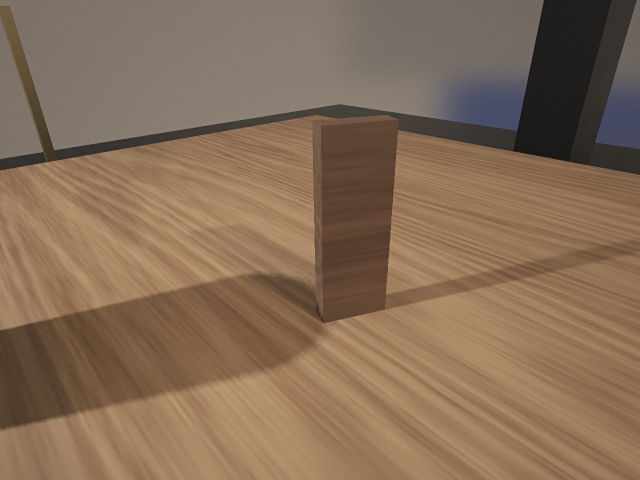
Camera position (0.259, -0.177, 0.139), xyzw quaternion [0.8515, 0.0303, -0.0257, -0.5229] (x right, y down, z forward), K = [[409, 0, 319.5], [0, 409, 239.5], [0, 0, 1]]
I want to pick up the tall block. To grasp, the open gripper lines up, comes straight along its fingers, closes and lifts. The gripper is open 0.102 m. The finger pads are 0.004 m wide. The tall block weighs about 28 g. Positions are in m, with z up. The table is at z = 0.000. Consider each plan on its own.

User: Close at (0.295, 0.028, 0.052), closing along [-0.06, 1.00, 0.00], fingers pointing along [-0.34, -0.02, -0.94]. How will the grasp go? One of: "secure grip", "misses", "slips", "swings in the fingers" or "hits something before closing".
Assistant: misses

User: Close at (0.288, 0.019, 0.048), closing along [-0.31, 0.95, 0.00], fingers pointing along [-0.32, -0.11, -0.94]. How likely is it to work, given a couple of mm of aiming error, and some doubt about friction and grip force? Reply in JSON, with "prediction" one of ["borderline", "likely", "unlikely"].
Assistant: {"prediction": "unlikely"}

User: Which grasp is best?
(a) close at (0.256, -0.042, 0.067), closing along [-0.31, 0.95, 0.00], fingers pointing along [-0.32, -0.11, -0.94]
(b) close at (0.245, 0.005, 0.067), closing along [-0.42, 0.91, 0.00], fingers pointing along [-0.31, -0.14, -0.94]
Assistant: (b)

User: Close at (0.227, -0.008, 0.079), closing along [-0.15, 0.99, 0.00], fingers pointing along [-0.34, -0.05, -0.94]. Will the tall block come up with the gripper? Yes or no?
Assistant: No

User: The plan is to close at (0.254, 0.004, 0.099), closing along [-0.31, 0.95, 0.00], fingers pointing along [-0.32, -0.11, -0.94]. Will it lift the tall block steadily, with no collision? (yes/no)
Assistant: yes

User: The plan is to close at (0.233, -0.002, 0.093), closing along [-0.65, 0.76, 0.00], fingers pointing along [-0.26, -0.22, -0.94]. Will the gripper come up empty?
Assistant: Yes.

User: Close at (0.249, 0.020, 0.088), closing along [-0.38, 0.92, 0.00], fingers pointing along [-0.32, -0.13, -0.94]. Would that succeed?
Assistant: Yes.

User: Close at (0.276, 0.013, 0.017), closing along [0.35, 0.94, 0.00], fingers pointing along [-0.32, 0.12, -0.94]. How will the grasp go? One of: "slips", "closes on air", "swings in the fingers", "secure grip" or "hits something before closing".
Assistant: slips
